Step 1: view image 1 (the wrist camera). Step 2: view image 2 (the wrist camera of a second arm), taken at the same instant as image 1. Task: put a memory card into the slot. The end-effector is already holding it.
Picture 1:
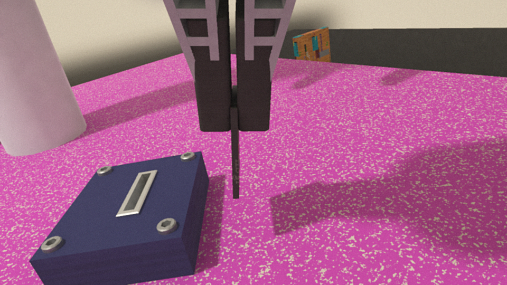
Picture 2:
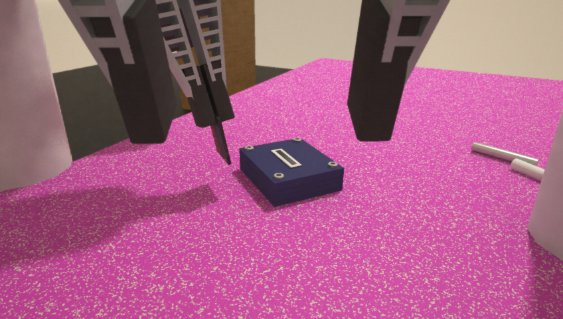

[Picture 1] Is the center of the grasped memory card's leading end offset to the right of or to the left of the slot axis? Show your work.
Bottom at [236, 180], slot at [138, 190]
Gap along the axis ≈ 3.3 mm
Pushed straight in, it lands at [238, 187]
Its miss has a component of 96.1 px to the right
Scale that way ≈ 2.67 px/mm
Offset = 96.1 / 2.67 = 36.0 mm
So: Right
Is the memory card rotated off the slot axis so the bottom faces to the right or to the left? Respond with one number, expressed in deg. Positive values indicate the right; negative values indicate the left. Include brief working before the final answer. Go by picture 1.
Bottom at [236, 180]
30 mm back along its center line: [234, 101]
If it were straight, that would be at [218, 102]
The difference has a component of 15.2 px to the right
At about 3.03 px/mm, that's 15.2 / 3.03 = 5.0 mm
Its top leans asin(5.0 / 30) = 10° that way, so its bottom points to the left
So: -10
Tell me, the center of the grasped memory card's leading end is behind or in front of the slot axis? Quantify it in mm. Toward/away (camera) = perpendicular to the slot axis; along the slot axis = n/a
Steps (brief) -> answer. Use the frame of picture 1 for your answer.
Picture 1: bottom at [236, 180], slot at [138, 190]
Picture 2: bottom at [223, 157], slot at [285, 157]
Let g be the gap along the axis, d the offset away from picture 1's camera, and s the offset to the right in picture 1
s ≈ 36.0 mm
In picture 1 it looks -9.5 mm out along the axis: 0.88 g + 0.46 d - 0.07 s = -9.5
In picture 2 it looks -1.1 mm out along the axis: 0.91 g - 0.29 d - 0.29 s = -1.1
Solving: g = 3.4 mm, d = -21.6 mm
So: In front, 21.6 mm
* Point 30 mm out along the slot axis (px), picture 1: [111, 122]
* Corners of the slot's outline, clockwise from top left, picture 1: [141, 174], [151, 172], [134, 209], [123, 211]
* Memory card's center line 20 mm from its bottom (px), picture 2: [217, 130]
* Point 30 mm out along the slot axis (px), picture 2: [286, 115]
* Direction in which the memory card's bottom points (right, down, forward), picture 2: [0.14, 0.86, 0.49]
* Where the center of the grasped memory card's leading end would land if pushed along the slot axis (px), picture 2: [224, 162]
